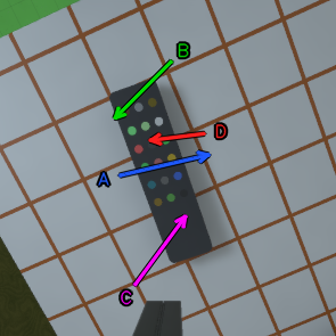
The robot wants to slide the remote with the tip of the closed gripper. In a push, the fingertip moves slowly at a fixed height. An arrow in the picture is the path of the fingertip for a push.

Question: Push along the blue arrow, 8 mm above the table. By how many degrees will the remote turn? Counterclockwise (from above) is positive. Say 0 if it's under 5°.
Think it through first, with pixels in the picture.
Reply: The push goes from [120, 175] to [208, 154].
In the picture, it goes mostly right.
The center of mass is at [164, 175].
The push's line passes above the center of mass.
Pushing right, above the center of mass, turns it clockwise.
Answer: -46
